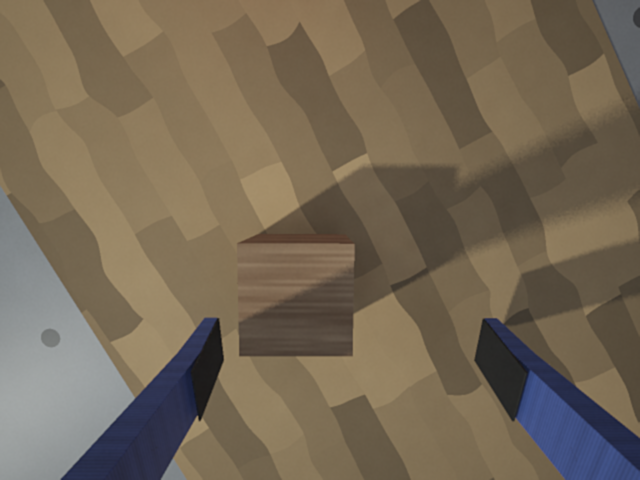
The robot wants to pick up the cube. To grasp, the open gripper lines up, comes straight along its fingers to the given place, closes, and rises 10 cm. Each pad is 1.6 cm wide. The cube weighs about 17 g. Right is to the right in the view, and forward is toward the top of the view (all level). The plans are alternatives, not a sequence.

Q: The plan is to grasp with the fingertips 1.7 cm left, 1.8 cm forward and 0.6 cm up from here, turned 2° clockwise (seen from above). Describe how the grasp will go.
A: It's held firmly, and lifts cleanly.

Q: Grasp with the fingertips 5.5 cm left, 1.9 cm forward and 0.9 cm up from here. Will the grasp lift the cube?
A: No

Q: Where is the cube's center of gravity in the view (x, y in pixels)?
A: (299, 287)

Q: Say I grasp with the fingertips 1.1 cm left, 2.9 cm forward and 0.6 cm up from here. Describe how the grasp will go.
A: It's held firmly, and lifts cleanly.

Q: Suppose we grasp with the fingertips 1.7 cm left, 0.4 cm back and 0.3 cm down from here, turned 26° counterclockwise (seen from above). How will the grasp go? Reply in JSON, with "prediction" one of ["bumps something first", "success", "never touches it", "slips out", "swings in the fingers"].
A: {"prediction": "slips out"}

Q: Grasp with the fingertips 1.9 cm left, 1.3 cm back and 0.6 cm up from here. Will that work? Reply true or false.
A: false

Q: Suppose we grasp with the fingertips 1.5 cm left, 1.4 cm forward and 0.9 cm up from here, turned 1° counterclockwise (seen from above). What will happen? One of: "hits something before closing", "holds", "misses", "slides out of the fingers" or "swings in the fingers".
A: holds

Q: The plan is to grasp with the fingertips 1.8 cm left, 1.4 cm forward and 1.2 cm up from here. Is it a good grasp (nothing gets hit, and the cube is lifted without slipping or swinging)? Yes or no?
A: Yes

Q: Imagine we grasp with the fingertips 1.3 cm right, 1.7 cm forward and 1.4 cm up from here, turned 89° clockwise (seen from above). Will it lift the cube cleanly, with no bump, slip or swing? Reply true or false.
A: false

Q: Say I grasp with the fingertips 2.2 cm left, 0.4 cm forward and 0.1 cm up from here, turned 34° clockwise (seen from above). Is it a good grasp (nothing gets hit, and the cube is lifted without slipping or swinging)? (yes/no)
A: no

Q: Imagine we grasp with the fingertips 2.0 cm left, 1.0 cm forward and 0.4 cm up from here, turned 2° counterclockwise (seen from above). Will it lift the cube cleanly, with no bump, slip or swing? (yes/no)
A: yes

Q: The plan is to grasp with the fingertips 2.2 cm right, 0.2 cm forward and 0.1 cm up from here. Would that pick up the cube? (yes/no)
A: no
